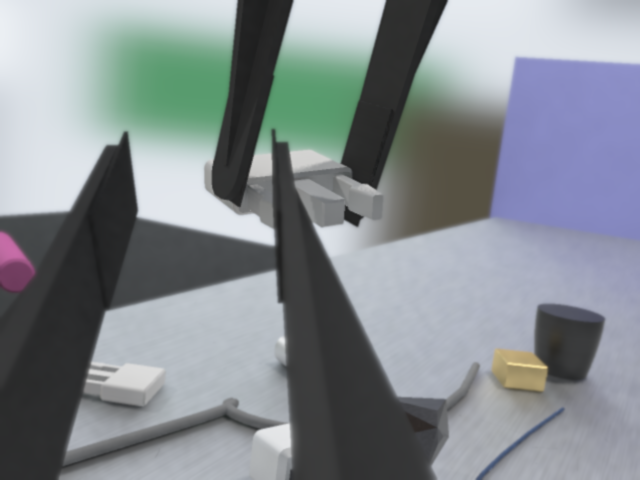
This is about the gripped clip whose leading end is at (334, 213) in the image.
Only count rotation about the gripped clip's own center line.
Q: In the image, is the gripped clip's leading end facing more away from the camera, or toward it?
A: toward
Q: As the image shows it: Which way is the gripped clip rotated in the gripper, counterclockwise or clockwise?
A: counterclockwise
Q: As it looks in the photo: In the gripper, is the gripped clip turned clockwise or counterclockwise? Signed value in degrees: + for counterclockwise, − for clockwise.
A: 16.7
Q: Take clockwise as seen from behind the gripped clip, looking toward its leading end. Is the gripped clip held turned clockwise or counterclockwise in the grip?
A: clockwise
